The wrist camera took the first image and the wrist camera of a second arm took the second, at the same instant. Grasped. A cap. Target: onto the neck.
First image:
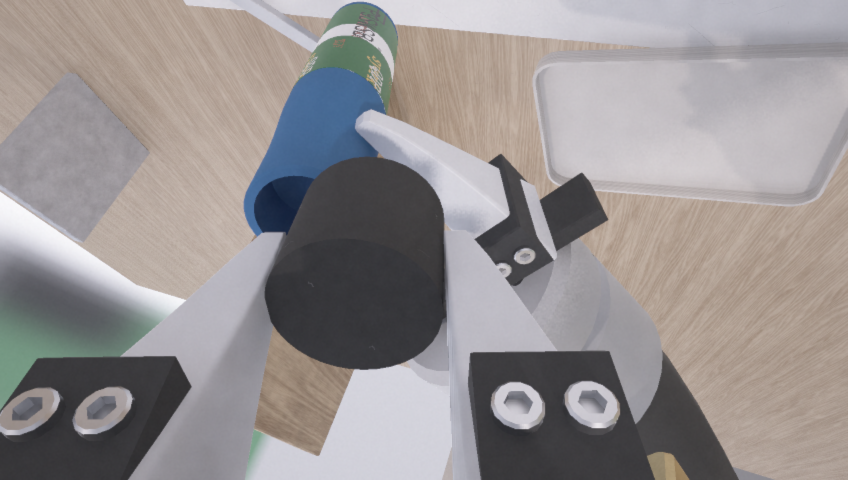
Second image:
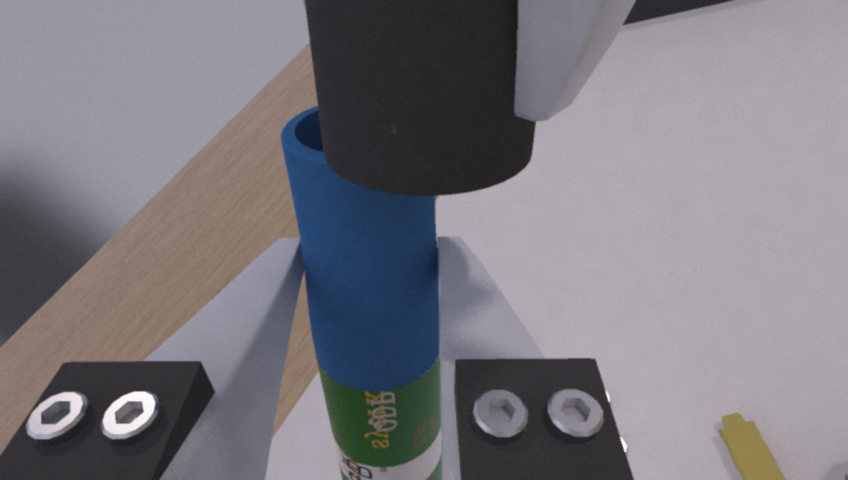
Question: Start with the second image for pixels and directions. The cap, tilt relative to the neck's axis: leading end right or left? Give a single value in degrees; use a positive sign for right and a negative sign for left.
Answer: -1
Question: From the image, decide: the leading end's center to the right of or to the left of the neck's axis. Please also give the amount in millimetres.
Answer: 11.5 mm right
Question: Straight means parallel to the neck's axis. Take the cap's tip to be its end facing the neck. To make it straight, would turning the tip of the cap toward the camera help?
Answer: No
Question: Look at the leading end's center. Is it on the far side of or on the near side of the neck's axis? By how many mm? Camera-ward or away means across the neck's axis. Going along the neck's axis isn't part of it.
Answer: 12.1 mm to the near side
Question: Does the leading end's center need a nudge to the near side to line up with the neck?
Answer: no
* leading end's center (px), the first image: (373, 220)
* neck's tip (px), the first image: (302, 217)
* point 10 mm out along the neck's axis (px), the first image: (293, 244)
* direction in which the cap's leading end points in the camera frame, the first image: [0.04, -0.58, 0.81]
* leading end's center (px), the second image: (427, 147)
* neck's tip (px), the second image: (358, 125)
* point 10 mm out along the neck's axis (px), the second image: (352, 69)
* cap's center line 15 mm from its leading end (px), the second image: (427, 49)
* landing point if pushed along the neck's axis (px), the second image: (428, 153)
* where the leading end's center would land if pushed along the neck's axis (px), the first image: (374, 217)
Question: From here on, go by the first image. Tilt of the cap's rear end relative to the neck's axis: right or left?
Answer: left
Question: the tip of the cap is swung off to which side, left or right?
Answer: right
